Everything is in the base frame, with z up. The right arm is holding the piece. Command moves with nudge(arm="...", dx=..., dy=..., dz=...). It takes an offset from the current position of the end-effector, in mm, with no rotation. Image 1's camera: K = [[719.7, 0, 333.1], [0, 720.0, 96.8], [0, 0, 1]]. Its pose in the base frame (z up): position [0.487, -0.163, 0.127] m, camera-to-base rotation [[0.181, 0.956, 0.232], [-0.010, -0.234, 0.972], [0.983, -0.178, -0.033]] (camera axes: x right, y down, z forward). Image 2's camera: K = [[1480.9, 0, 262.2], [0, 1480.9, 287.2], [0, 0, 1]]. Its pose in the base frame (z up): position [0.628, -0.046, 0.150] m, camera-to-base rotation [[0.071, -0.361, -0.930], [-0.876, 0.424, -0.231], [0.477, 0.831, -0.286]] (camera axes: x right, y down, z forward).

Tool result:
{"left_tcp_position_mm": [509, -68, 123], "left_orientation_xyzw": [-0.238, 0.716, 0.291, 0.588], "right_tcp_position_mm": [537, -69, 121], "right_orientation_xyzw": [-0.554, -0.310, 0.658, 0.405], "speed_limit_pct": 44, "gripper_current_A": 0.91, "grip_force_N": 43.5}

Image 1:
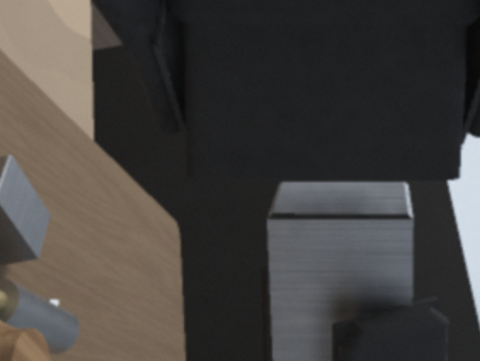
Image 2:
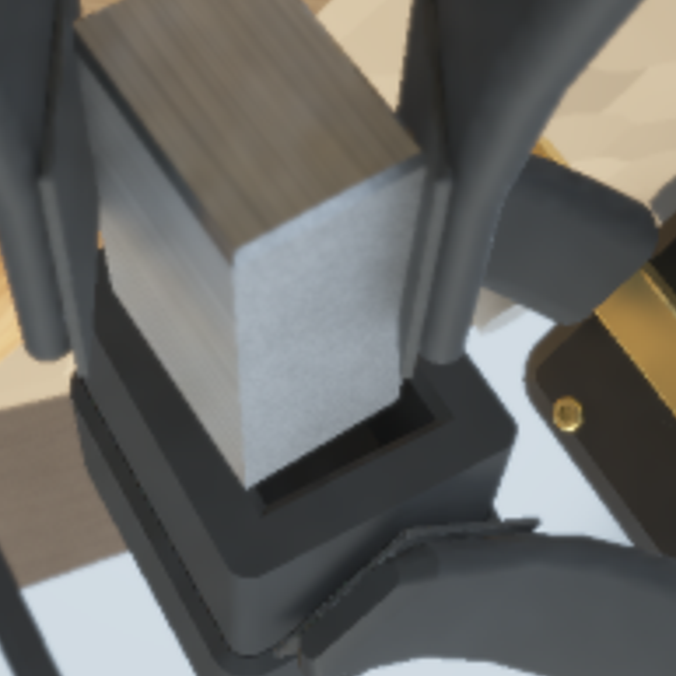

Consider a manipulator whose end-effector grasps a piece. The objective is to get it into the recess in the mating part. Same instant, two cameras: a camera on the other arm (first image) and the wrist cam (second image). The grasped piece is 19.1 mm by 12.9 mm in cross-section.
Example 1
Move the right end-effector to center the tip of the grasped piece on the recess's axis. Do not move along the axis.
nudge(arm="right", dx=-1, dy=-4, dz=-2)

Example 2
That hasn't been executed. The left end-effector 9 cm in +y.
nudge(arm="left", dx=0, dy=90, dz=0)
